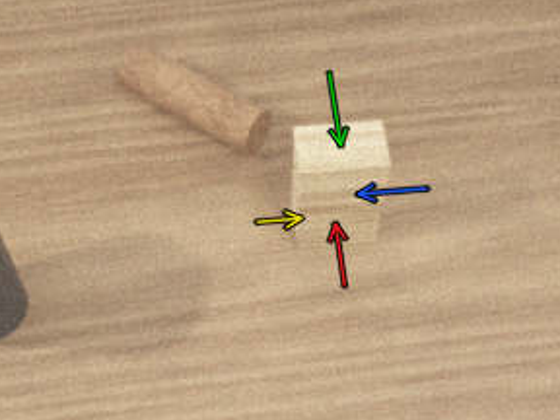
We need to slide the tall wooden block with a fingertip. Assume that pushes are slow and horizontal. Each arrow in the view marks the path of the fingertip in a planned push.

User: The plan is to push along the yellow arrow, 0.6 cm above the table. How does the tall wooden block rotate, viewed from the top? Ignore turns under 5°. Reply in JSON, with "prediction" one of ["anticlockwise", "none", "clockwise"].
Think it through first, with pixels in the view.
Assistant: The push goes from (256, 222) to (301, 218).
In the view, it goes mostly right.
The center of mass is at (337, 187). Projected to the push's height, it's at (334, 217).
The push's line passes through the center of mass.
Pushing right, through the center of mass, slides it with almost no turn.
Answer: {"prediction": "none"}
